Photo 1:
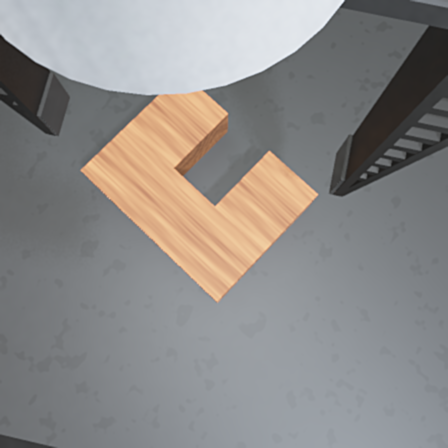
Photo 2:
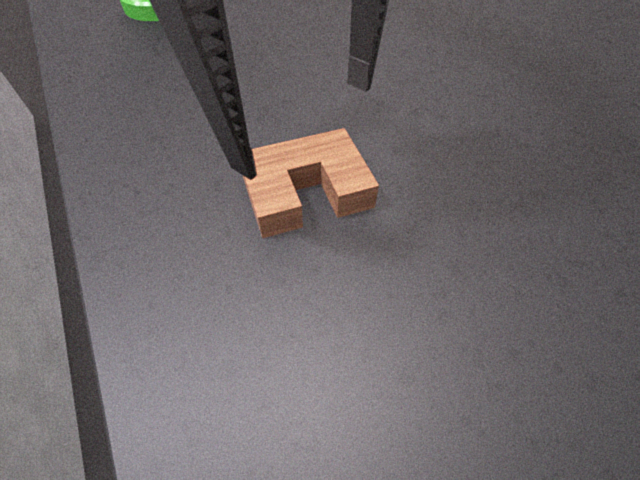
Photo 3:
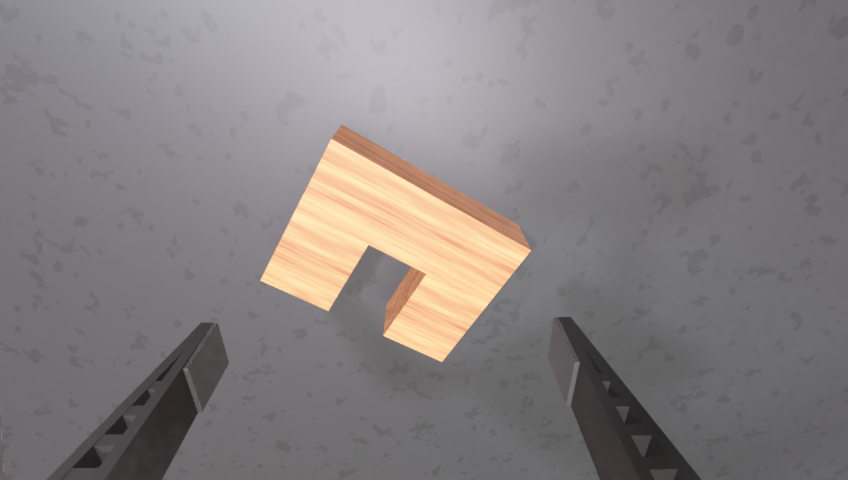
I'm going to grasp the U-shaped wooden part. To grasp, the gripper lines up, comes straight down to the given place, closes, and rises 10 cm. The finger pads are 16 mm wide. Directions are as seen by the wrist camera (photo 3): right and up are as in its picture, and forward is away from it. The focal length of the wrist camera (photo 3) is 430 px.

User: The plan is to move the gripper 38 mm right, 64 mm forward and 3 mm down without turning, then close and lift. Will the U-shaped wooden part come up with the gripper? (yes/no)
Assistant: yes
